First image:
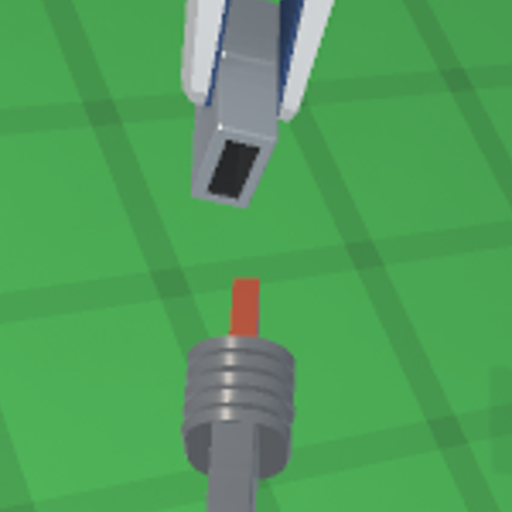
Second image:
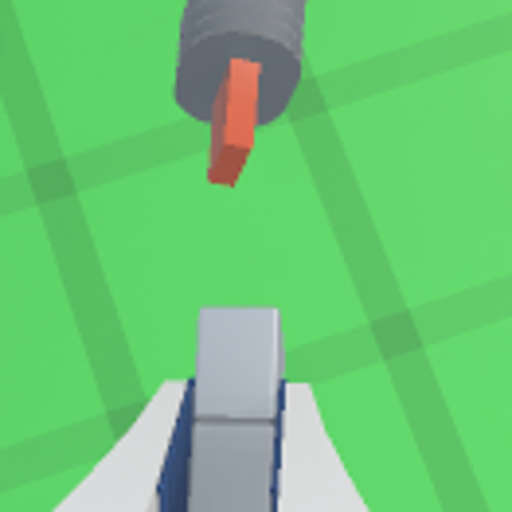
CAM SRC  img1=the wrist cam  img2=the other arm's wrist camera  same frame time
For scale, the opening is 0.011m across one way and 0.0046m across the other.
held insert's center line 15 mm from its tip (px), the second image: (237, 66)
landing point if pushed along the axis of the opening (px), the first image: (250, 174)
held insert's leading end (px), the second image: (229, 165)
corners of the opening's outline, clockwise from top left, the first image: (228, 141), (258, 148), (237, 197), (208, 191)
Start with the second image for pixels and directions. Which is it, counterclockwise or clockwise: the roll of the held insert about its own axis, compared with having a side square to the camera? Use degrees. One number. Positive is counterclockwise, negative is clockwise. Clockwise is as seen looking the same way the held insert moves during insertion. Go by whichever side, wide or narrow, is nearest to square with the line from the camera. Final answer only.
11
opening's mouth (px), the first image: (232, 170)
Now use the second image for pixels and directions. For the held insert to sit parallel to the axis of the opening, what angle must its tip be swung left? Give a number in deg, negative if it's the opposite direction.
-2
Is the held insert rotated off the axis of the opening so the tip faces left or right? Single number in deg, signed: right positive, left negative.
-2
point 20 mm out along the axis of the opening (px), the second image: (250, 181)
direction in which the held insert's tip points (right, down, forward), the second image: [-0.06, 0.92, -0.38]
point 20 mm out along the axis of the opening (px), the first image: (229, 281)
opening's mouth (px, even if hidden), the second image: (243, 330)
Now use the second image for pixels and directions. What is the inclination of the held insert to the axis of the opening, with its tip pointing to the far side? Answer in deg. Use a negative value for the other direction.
-4
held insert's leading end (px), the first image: (247, 297)
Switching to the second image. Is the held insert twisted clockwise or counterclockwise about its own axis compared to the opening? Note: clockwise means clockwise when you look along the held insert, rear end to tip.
counterclockwise
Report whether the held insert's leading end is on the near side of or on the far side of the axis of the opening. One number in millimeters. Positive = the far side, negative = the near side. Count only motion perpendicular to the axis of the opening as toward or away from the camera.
0
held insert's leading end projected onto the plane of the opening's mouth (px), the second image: (221, 330)
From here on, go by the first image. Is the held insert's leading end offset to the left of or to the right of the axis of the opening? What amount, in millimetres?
3 mm right
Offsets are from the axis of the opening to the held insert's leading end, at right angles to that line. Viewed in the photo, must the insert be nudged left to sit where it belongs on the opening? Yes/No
Yes
